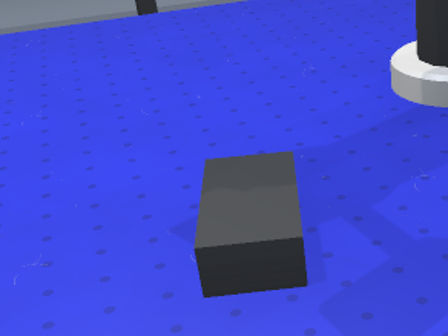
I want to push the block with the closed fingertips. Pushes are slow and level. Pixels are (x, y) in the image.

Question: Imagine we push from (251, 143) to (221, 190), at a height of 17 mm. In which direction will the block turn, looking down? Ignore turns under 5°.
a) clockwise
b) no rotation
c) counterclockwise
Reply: c
